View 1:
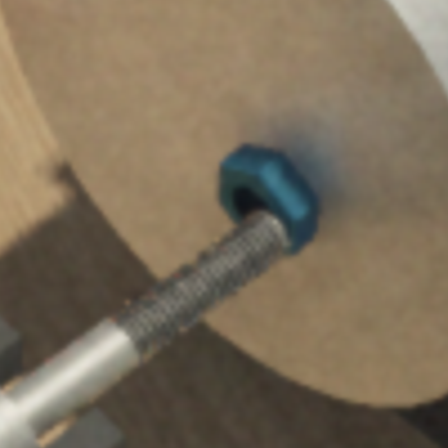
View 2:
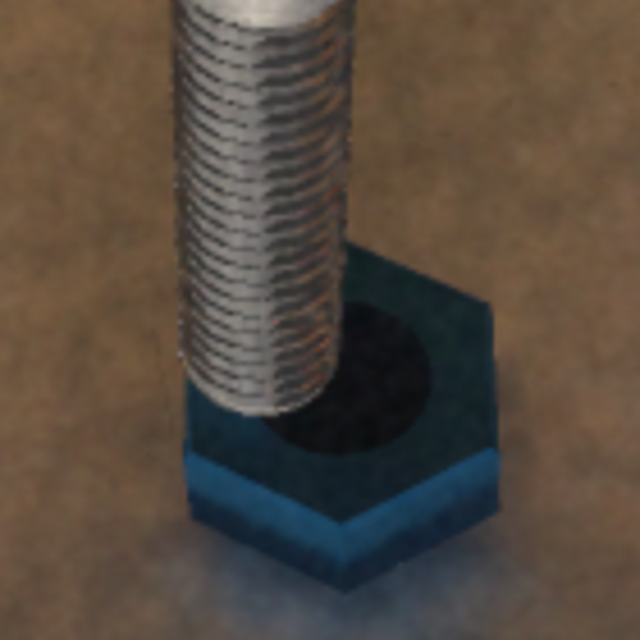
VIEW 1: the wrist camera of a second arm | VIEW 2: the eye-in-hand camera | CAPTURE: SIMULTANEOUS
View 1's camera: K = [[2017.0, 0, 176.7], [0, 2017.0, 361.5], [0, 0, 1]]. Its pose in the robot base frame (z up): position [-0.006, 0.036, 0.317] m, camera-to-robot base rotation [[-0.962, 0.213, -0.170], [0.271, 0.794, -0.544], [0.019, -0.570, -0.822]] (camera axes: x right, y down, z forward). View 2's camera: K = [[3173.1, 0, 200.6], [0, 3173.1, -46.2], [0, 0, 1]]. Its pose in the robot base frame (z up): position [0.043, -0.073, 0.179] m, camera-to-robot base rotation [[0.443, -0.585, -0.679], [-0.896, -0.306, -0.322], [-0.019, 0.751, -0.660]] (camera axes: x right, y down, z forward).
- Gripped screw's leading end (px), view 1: (271, 234)
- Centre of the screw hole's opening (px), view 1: (253, 211)
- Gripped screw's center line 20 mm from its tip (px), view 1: (167, 309)
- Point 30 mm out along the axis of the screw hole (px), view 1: (103, 332)
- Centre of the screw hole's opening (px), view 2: (339, 376)
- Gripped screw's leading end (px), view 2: (260, 349)
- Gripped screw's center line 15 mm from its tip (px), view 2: (261, 160)
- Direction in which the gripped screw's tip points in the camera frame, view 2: [0.01, 0.66, 0.75]
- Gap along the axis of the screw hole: 0.3 mm
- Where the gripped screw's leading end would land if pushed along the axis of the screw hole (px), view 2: (260, 353)
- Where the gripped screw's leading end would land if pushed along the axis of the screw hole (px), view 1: (273, 232)
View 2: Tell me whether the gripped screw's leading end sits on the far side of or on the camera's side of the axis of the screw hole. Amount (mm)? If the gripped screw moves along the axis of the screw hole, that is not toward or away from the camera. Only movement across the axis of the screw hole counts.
1.6 mm to the far side
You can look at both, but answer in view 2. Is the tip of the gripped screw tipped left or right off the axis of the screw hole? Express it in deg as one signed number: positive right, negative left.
-3
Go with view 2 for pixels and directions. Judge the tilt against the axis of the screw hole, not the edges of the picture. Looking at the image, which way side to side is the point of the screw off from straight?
Left
